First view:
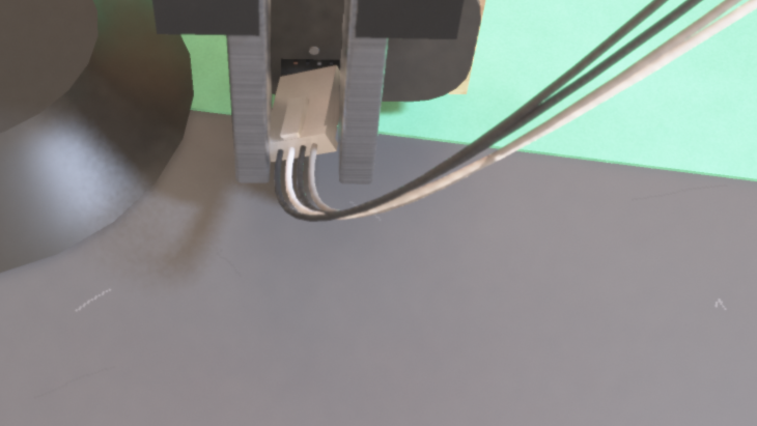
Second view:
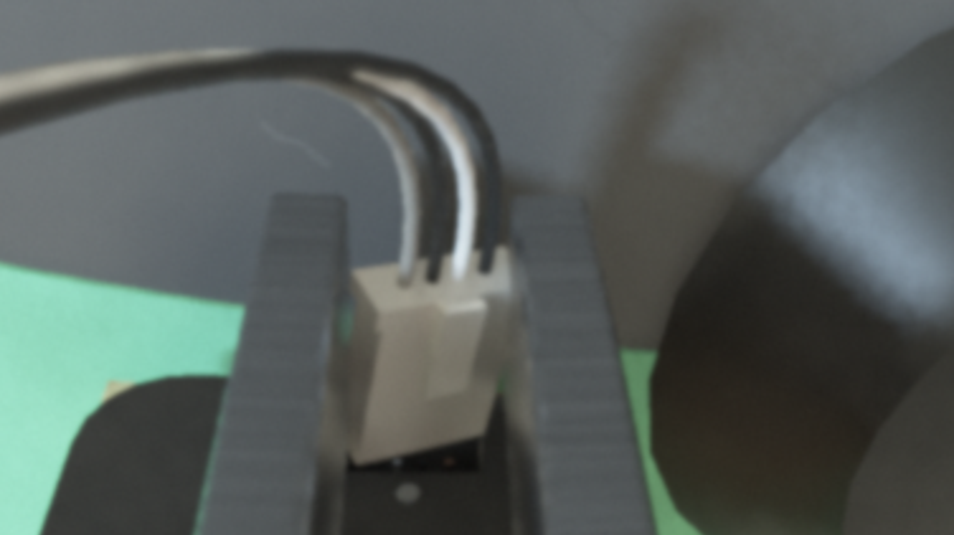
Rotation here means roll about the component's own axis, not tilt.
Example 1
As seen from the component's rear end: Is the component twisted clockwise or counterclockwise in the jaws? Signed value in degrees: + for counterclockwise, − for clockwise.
27
